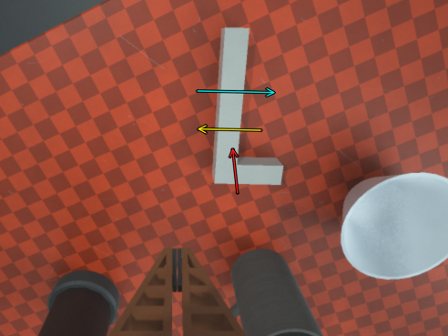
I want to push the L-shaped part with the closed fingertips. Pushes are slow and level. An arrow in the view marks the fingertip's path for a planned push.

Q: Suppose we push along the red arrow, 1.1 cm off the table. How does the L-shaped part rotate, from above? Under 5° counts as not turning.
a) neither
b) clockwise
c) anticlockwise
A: a
